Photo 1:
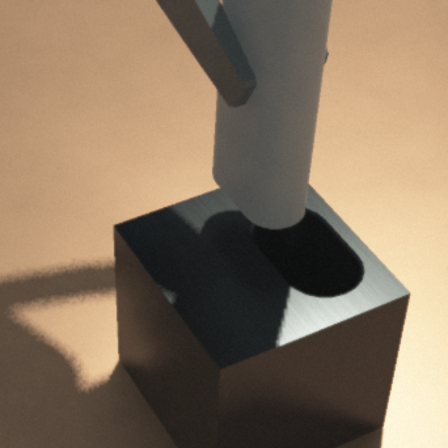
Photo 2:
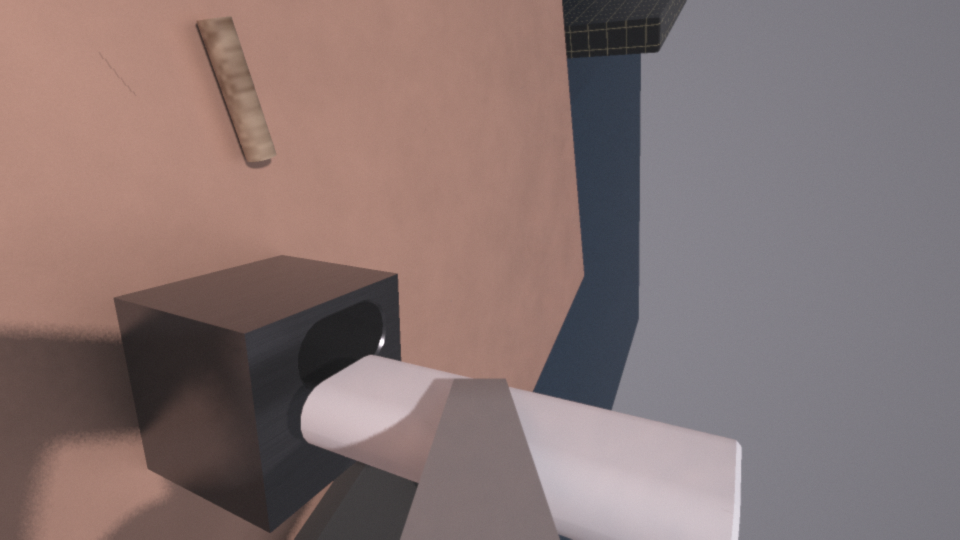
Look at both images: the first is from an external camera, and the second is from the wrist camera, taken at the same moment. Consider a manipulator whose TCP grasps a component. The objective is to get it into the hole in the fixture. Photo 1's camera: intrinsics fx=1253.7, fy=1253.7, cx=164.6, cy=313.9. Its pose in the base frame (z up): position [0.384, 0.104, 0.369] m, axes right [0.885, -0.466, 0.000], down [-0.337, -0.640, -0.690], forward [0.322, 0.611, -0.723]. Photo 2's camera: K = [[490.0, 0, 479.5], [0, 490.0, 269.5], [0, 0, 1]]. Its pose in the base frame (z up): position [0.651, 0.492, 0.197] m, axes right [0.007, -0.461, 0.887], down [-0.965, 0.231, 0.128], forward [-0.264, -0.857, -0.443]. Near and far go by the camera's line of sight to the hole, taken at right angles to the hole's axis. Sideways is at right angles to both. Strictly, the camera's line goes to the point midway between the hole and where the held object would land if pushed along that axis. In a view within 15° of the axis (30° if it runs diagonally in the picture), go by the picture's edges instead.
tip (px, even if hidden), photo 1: (257, 193)
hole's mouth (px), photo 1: (306, 250)
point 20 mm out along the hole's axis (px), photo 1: (311, 206)
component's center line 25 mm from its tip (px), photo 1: (263, 135)
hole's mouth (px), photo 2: (346, 343)
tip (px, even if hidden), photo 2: (344, 396)
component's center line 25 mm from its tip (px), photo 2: (403, 413)
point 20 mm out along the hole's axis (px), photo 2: (388, 354)
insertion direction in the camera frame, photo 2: [-0.89, -0.13, 0.44]
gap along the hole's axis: 15.1 mm
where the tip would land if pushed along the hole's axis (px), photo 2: (312, 386)
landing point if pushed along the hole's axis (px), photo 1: (255, 226)

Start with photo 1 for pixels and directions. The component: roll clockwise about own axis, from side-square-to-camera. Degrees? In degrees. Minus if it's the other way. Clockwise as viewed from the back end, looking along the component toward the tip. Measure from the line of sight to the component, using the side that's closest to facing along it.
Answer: -35

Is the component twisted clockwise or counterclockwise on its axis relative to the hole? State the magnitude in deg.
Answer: 1 degree counterclockwise

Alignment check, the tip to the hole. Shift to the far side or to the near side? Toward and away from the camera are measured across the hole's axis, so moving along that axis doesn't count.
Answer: near side

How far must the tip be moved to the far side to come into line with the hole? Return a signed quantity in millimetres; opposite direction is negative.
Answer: -9.9

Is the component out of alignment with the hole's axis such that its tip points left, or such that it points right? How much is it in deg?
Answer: 1 degree left

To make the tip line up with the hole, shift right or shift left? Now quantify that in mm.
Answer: 18.3 mm right

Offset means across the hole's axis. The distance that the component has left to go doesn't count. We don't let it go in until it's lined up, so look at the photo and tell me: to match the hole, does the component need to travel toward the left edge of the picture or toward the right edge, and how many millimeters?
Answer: Toward the right edge, 18.3 mm
